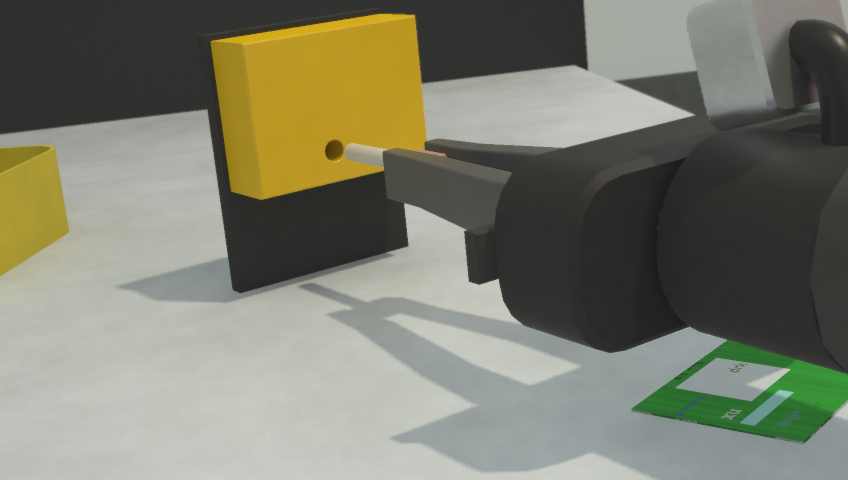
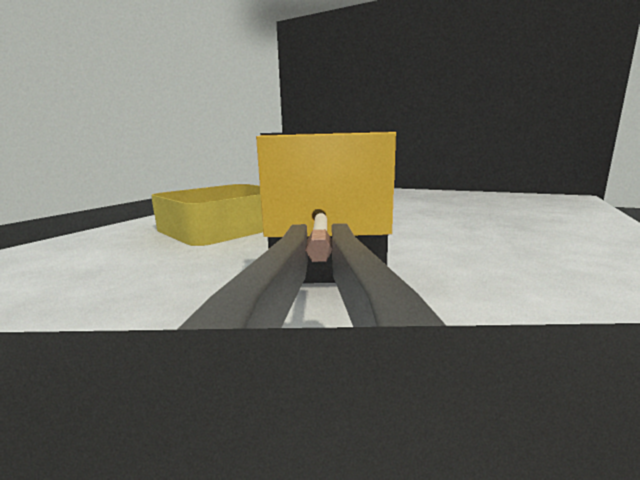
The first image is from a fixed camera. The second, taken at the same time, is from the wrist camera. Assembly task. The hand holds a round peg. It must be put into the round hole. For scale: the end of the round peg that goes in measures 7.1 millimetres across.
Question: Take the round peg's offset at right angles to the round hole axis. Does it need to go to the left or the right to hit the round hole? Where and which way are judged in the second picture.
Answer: left
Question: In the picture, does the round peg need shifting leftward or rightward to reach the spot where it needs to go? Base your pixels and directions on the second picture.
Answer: It needs shifting leftward.
